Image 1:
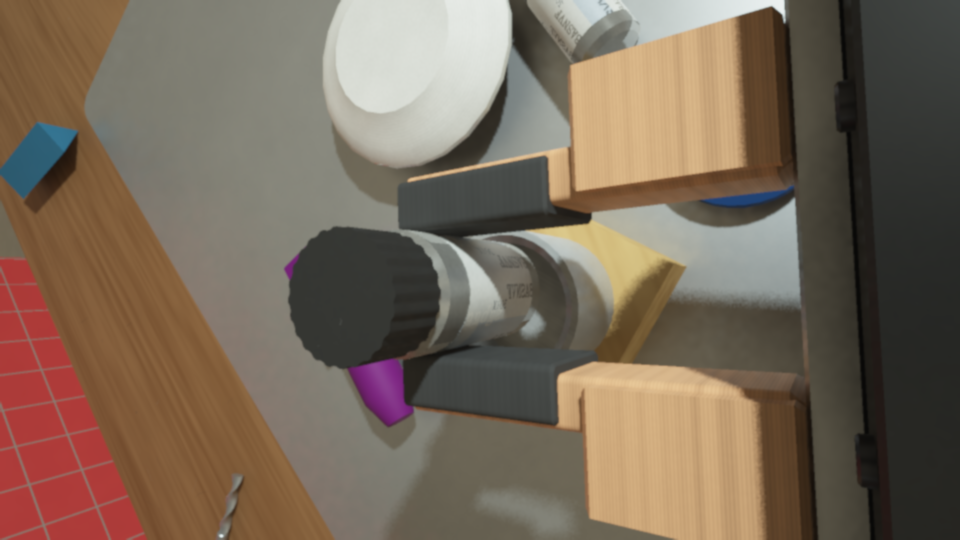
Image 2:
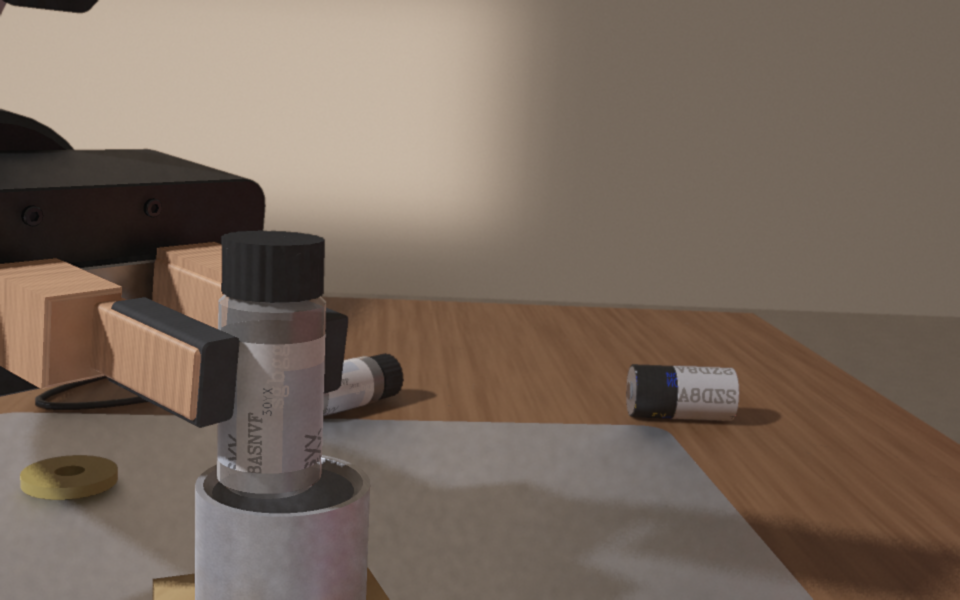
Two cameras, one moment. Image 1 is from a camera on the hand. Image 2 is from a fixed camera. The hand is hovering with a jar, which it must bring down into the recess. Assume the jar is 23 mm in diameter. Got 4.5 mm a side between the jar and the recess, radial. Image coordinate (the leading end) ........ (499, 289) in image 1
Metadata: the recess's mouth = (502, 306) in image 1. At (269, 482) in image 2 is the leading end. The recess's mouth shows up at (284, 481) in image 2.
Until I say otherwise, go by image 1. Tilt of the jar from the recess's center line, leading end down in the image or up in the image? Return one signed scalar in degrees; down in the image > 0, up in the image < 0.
0
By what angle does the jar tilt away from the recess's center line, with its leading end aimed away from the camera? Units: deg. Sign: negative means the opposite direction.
0
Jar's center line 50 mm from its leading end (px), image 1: (363, 296)
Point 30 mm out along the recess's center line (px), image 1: (435, 314)
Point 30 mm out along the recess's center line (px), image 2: (286, 355)
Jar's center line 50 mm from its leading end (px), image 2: (273, 264)
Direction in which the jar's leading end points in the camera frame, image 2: [-0.06, 0.98, 0.20]
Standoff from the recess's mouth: 1.1 mm
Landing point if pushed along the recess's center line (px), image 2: (269, 487)
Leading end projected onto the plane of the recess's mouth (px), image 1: (501, 288)
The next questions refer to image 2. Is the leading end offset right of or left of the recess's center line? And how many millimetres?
Left, 3.2 mm
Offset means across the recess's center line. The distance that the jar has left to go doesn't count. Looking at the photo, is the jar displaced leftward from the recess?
Yes
